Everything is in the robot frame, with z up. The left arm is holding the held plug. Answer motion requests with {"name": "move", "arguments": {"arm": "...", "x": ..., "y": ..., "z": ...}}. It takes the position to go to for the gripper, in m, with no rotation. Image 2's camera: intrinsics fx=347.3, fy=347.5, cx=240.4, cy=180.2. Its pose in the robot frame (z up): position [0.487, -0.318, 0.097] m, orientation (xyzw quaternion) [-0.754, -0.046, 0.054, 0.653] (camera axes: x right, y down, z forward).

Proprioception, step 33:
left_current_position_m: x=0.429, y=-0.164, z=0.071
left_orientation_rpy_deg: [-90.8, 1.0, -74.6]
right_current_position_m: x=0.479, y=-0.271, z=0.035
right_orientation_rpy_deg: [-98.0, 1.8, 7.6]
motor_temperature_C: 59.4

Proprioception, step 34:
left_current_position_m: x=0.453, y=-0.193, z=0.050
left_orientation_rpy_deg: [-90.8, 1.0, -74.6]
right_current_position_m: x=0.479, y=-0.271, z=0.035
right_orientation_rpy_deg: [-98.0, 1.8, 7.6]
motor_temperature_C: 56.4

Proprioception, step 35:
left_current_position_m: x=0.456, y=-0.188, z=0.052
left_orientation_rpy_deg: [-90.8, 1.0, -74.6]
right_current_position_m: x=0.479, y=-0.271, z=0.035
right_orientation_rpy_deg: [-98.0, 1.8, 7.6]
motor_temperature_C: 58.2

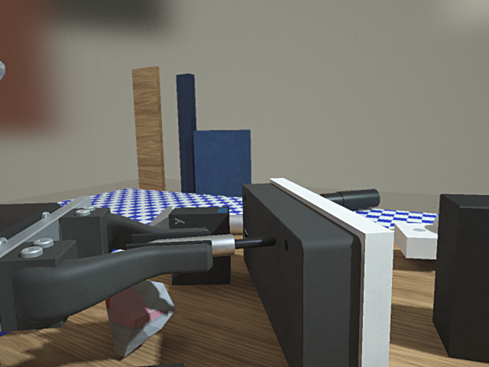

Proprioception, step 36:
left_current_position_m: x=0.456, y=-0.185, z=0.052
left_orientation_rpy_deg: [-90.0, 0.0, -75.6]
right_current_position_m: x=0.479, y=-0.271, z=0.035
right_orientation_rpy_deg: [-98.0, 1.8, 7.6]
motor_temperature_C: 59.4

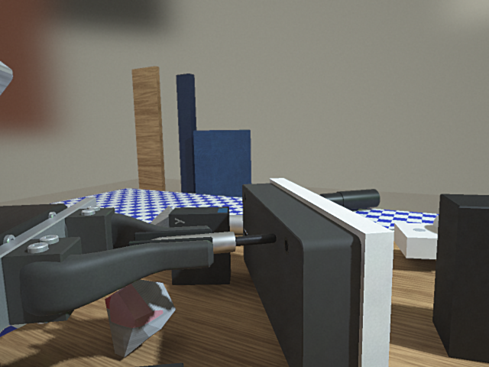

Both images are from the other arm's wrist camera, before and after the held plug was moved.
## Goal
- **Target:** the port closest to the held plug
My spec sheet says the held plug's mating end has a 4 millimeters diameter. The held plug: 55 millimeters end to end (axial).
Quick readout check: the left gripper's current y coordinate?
-0.185

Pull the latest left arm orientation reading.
[-90.0, 0.0, -75.6]
